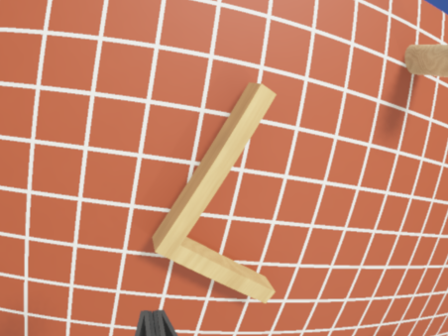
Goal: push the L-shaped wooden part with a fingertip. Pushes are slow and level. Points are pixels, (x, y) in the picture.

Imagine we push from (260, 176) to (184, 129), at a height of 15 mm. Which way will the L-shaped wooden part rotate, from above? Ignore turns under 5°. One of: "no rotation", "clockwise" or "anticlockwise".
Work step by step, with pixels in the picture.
In the picture, it goes mostly left.
The center of mass is at (217, 214).
The push's line passes above the center of mass.
Pushing left, above the center of mass, turns it counterclockwise.
Answer: anticlockwise
